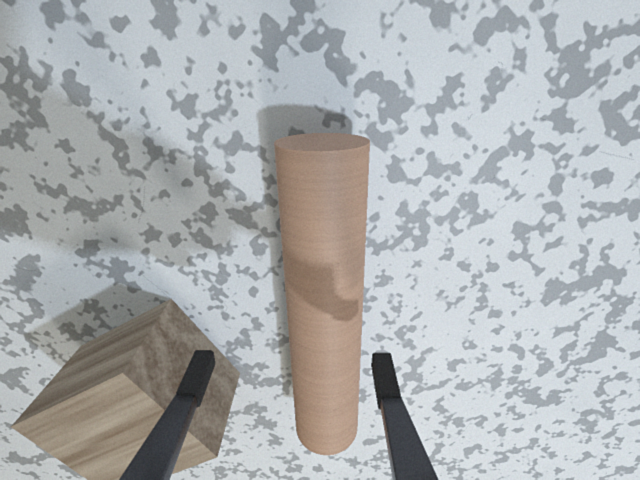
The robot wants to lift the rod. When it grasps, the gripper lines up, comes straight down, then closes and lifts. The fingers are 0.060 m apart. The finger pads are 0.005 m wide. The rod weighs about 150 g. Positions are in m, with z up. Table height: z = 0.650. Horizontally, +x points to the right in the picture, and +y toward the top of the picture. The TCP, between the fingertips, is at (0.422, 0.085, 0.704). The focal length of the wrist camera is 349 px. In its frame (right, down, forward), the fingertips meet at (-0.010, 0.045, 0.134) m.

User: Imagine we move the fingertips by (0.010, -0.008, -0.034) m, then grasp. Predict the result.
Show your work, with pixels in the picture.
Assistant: Open fingertips: (258, 317) and (382, 318)
Their height above the table: 0.021 m
Way in: clear.
The fingers overlap it by 0.016 m from their tips.
Width at the pads: 0.036 m
Once gripped, the pads press on it about 10° from head-on.
Weight: about 150 g
Center of mass: (324, 313), 0.001 m horizontally from the middle of where it's gripped
The pads can hold that.
Answer: It's held firmly, and lifts cleanly.
